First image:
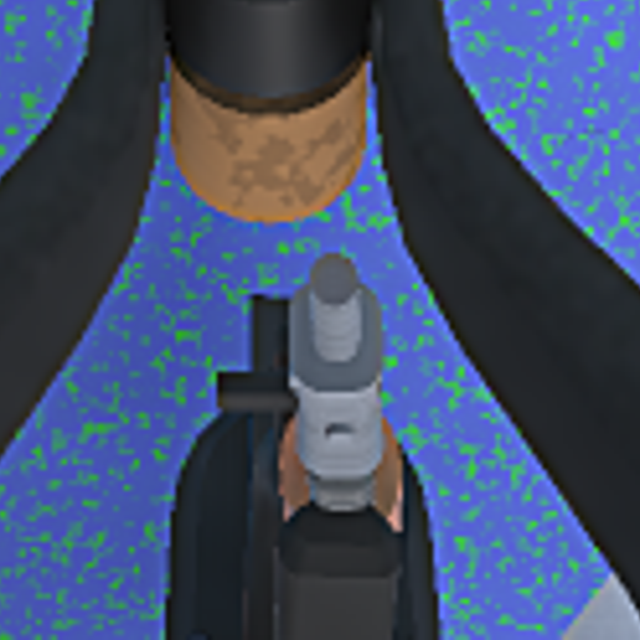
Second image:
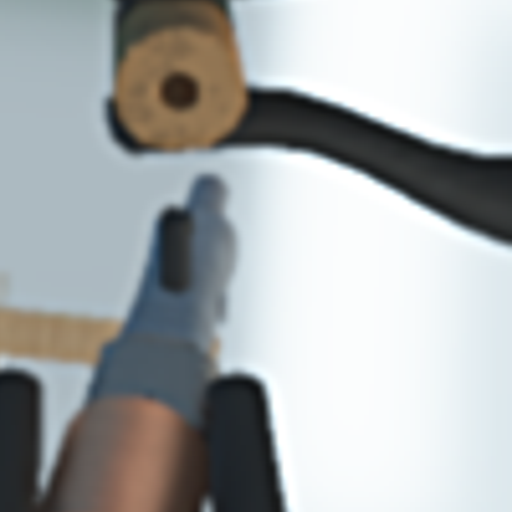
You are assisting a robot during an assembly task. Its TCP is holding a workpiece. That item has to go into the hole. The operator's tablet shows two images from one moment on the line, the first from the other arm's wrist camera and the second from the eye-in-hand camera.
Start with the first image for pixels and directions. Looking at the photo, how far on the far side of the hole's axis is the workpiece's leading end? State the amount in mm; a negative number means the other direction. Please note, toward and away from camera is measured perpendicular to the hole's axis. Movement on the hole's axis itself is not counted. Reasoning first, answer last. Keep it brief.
The first image: tip at [333, 279], hole at [268, 134]
The second image: tip at [210, 190], hole at [178, 92]
Let g be the gap along the axis, d the offset away from the first image's camera, and s the offset to the right in the first image
s ≈ 5.2 mm
In the first image it looks 10.1 mm out along the axis: 0.61 g - 0.79 d + 0.03 s = 10.1
In the second image it looks 2.3 mm across the axis (right is positive): -1.0 d - 0.06 s = 2.3
Solving: g = 12.9 mm, d = -2.6 mm
Answer: -2.6

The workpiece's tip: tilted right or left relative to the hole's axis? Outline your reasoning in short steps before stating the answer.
Tip at [333, 279]
50 mm back along its center line: [341, 499]
If it were straight, that would be at [325, 625]
The difference has a component of 17.6 px right
At about 10.34 px/mm, that's 17.6 / 10.34 = 1.7 mm
Its rear end leans asin(1.7 / 50) = 2° that way, so its tip points left
Answer: Left

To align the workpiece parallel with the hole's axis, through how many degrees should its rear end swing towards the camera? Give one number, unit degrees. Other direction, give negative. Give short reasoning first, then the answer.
Tip at [333, 279]
50 mm back along its center line: [341, 499]
If it were straight, that would be at [325, 625]
The difference has a component of 121.0 px farther from the camera
At about 12.12 px/mm, that's 121.0 / 12.12 = 10.0 mm
Its rear end leans asin(10.0 / 50) = 12° that way, so its tip points closer to the camera
Answer: 12
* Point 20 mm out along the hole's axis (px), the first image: [269, 300]
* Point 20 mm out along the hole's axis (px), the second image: [186, 178]
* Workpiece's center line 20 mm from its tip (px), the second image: [178, 304]
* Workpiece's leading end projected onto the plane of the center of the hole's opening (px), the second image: [203, 134]
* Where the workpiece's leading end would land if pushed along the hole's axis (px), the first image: [336, 168]

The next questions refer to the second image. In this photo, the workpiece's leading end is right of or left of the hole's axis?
Right

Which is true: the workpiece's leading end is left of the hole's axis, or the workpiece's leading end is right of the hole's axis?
Right

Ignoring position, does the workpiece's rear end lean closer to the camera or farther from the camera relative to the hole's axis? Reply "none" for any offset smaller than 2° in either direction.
none

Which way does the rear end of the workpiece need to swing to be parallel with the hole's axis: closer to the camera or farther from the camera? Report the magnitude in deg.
1° closer
